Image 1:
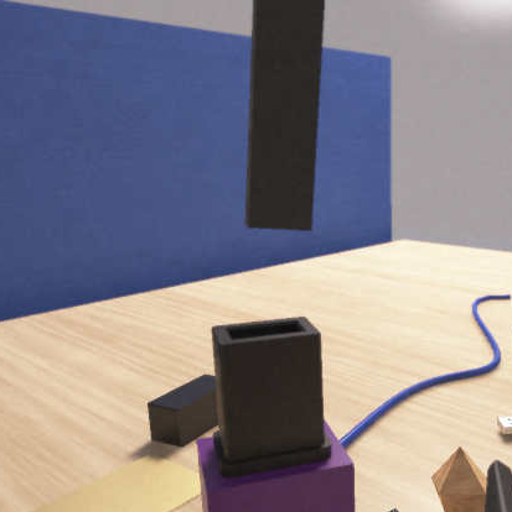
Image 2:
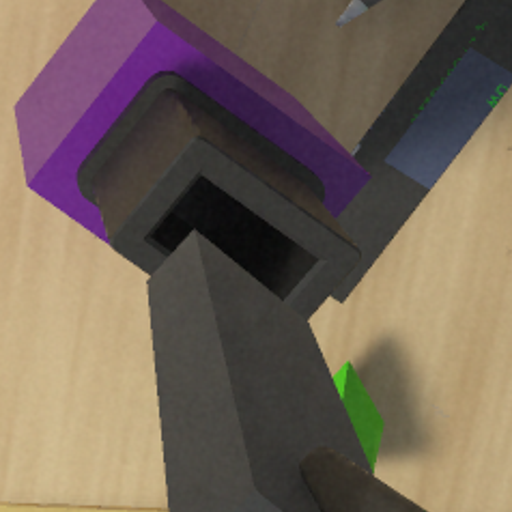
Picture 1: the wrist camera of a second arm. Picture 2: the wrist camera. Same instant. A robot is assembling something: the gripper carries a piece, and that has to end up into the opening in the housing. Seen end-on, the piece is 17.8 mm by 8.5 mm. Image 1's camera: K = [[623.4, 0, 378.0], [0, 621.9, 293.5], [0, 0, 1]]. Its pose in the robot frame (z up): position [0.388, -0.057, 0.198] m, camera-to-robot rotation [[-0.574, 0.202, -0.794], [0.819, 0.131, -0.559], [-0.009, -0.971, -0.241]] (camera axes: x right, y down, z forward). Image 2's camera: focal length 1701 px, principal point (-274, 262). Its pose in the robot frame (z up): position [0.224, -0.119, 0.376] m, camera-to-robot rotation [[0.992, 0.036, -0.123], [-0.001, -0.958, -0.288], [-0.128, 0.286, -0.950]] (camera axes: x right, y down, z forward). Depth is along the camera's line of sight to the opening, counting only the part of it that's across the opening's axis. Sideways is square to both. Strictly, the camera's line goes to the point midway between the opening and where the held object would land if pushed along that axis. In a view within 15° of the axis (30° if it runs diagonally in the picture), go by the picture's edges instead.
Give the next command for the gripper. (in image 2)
Swing the piece's back end 3° right and 5° farther from the camera, pivoting on its tip. Roll it 3° counterclockwise, as seen from its back end. Move the piece 3.9 mm right and 4.3 mm farther from the camera. Then guide it straight in.

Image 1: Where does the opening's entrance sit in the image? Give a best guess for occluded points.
(265, 329)

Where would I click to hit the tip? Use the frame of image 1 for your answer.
(278, 227)

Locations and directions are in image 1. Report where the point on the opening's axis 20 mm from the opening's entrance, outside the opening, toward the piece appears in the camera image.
(261, 262)

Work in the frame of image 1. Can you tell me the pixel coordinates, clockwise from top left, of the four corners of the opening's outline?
(227, 328), (295, 320), (303, 330), (232, 338)

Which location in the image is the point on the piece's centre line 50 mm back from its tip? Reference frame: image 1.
(286, 43)

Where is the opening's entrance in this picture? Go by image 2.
(235, 249)

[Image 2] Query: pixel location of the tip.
(227, 301)

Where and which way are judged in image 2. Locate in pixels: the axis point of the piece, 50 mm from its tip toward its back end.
(263, 438)

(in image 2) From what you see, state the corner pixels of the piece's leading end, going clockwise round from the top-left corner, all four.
(194, 228), (308, 322), (259, 373), (146, 280)

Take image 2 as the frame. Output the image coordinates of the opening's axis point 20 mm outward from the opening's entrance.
(259, 293)

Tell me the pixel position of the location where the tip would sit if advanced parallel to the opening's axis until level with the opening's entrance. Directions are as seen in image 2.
(194, 236)

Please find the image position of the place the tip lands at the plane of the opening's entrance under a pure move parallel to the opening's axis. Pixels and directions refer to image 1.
(282, 325)

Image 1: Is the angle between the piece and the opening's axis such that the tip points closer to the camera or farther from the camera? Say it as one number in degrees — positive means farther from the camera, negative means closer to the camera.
-1
